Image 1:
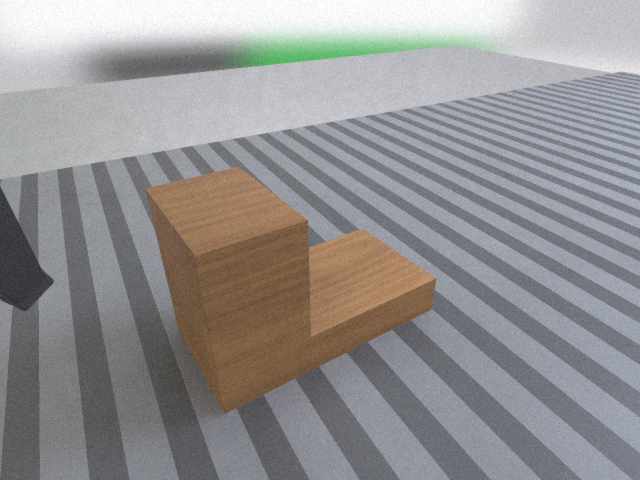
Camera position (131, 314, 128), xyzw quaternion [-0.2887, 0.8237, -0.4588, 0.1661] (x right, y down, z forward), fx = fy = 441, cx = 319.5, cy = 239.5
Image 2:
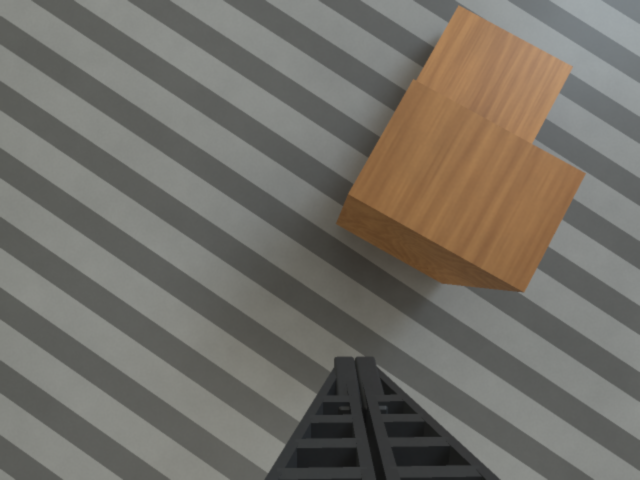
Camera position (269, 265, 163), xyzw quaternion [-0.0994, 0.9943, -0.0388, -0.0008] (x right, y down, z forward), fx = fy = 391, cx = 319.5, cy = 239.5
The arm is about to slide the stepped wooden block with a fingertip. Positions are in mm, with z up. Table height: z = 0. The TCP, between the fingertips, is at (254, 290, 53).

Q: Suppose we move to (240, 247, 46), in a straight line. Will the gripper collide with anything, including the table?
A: Yes
